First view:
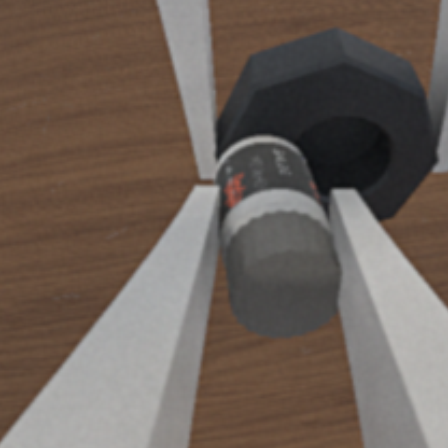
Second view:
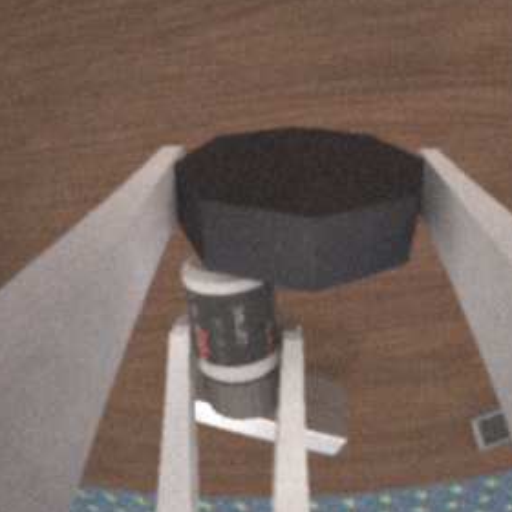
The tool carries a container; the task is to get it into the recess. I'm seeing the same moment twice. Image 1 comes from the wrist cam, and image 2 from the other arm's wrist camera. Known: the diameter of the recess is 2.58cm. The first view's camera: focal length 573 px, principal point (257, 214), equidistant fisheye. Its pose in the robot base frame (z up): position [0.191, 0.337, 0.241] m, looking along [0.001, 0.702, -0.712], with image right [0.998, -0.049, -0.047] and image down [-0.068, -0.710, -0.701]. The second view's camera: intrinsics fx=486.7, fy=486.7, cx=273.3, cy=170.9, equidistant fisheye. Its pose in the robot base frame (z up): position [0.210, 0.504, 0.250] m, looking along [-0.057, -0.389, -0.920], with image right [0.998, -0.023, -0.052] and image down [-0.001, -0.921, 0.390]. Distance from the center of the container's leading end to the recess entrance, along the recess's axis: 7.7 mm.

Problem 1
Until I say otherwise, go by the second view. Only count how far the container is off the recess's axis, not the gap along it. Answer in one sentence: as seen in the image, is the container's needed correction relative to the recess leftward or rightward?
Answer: Its needed correction is rightward.

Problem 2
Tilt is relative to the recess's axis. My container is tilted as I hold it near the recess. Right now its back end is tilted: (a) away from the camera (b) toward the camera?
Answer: b

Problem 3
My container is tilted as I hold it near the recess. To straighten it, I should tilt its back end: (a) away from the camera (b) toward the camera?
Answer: a

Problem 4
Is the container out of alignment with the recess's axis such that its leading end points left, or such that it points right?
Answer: left

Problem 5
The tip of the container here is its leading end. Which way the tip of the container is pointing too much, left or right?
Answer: It points too much to the left.

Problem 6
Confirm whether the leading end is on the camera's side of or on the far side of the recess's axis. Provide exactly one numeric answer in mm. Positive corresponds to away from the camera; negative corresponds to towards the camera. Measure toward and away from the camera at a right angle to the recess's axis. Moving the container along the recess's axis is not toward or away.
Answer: -2.1

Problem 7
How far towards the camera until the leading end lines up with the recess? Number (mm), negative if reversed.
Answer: -2.1
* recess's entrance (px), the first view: (342, 161)
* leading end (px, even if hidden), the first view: (260, 174)
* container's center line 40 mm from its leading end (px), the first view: (286, 285)
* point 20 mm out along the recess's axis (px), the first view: (354, 216)
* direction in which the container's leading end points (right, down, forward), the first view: [-0.12, -0.56, 0.82]
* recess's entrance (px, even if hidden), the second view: (312, 224)
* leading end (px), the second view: (225, 257)
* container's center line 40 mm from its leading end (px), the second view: (243, 388)
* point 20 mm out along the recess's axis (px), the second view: (309, 292)
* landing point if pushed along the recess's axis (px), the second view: (223, 229)
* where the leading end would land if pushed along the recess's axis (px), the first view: (259, 155)

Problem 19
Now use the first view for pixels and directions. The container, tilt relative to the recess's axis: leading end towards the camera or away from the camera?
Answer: away
